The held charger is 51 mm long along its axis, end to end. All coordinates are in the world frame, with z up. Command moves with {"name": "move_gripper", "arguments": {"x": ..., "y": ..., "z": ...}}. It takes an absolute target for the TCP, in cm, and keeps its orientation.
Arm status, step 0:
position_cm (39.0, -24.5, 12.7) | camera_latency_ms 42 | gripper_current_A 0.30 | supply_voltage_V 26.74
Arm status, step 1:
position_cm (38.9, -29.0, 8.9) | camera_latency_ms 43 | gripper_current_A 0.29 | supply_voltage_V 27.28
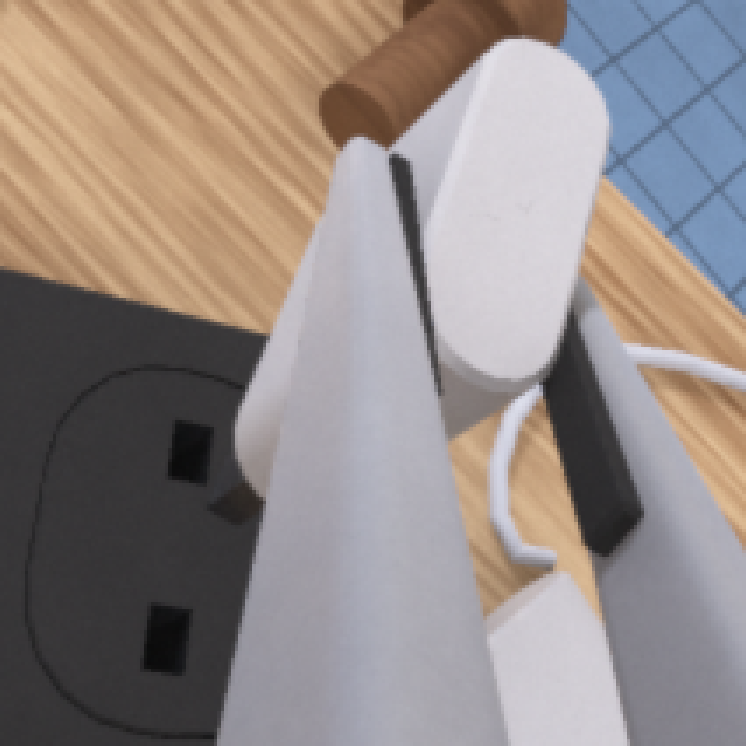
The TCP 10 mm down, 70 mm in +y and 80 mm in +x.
{"name": "move_gripper", "arguments": {"x": 46.9, "y": -22.0, "z": 7.9}}
